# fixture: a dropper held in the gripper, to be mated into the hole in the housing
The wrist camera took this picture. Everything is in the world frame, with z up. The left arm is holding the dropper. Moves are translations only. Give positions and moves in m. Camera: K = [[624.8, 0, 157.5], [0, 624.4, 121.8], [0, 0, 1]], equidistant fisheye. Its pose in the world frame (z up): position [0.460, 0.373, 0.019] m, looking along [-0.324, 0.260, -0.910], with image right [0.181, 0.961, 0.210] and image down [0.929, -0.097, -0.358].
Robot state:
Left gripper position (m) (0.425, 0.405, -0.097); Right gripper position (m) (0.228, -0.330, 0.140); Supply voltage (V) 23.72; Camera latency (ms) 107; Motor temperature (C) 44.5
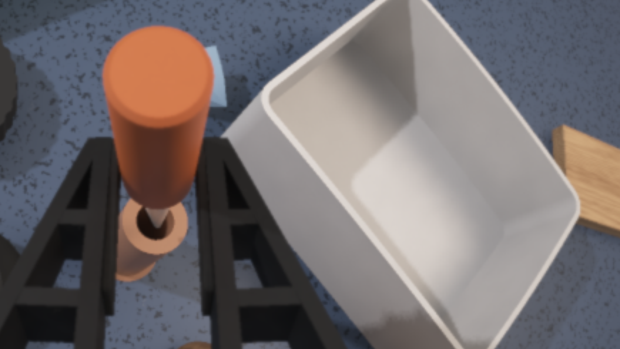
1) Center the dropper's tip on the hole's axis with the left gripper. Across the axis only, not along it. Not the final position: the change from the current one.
(-0.003, 0.002, 0.000)
